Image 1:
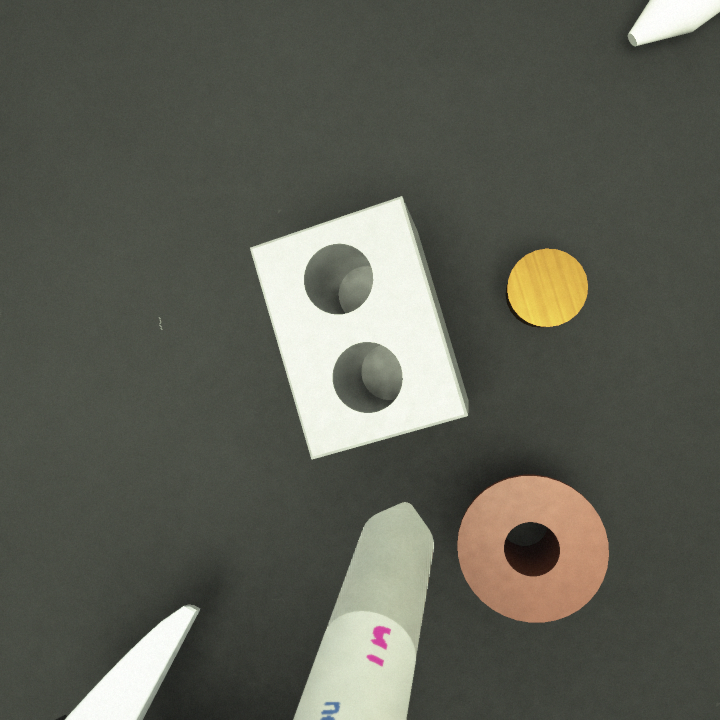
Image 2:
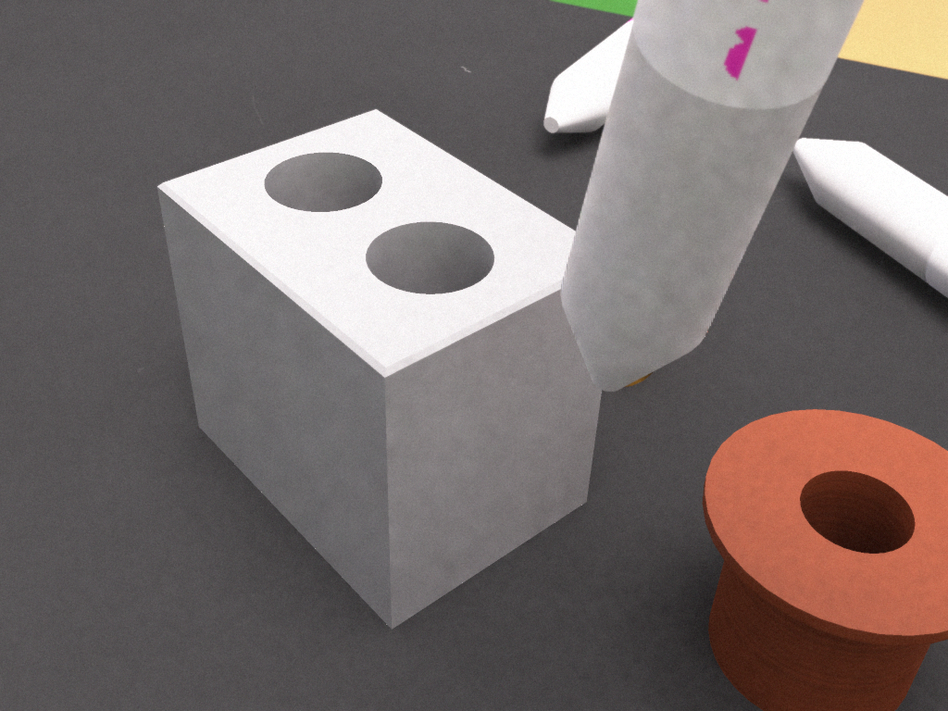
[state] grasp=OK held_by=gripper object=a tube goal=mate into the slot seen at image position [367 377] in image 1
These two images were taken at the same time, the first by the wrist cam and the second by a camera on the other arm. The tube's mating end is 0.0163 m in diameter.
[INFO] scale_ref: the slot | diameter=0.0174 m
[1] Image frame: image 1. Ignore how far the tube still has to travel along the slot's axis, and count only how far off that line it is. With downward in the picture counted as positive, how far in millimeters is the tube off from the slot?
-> +32 mm

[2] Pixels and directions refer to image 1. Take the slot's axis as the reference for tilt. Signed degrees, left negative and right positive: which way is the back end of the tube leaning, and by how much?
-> -2°

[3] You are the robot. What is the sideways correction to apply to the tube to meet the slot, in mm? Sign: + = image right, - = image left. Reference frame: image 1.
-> -9 mm

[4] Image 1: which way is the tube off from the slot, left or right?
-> right

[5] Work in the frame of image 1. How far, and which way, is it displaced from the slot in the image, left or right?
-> 9 mm right

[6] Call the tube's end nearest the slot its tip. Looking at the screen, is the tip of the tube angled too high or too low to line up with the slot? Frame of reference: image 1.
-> Too high

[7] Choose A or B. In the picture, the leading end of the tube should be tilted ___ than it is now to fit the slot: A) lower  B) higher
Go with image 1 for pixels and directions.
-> A
